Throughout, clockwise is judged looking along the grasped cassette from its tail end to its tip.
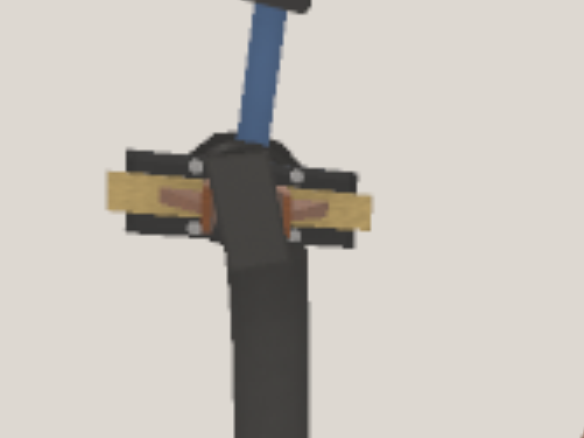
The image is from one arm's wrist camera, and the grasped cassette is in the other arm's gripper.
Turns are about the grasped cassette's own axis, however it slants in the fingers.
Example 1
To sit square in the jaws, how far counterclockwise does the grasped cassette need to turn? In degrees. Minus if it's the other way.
13

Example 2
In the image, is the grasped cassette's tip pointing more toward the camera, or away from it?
Toward

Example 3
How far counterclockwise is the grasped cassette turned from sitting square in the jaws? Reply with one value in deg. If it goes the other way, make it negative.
-13
